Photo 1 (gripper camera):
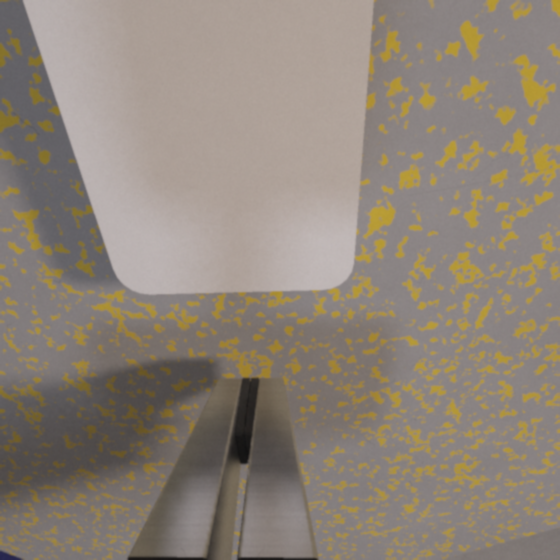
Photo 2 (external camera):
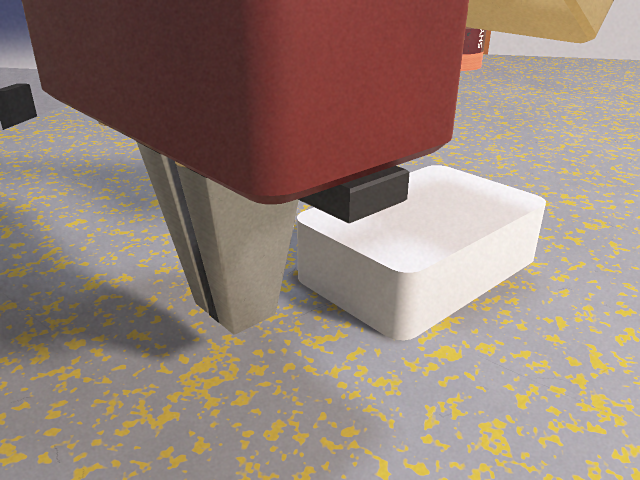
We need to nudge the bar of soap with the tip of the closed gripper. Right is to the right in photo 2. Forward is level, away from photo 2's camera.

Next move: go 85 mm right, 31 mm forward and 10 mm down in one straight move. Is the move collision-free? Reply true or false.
false
